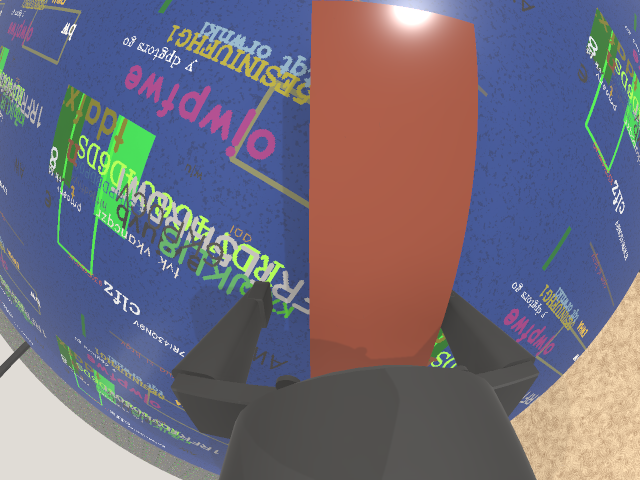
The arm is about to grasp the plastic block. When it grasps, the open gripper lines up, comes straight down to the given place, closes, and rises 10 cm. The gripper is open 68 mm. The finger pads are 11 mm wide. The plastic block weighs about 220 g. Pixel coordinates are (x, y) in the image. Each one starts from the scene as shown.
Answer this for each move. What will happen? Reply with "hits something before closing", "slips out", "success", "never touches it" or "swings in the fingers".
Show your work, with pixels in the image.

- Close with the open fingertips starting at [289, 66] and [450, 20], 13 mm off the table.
Way in: clear.
The fingers overlap it by 24 mm from their tips.
They meet a corner or a slope.
That's too steep for friction to hold.
Answer: slips out

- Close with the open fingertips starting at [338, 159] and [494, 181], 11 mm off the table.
Way in: a finger hits the plastic block at [320, 141].
Answer: hits something before closing

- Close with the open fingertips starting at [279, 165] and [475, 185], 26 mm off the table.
Way in: clear.
The fingers overlap it by 12 mm from their tips.
Width at the pads: 48 mm
Once gripped, the pads press on it head-on.
Weight: about 220 g
Center of mass: [381, 211], 15 mm horizontally from the middle of where it's gripped
The pads can hold that.
Answer: success

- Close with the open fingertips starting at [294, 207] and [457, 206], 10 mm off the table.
Way in: clear.
The fingers overlap it by 28 mm from their tips.
Width at the pads: 48 mm
Once gripped, the pads press on it head-on.
Weight: about 220 g
Center of mass: [381, 211], 0 mm horizontally from the middle of where it's gripped
The pads can hold that.
Answer: success

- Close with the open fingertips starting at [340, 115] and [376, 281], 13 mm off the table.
Way in: a finger hits the plastic block at [372, 332].
Answer: hits something before closing

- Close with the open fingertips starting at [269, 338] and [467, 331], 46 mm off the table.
Way in: clear.
Between the pads: nothing. They close 9 mm short of it.
Answer: never touches it
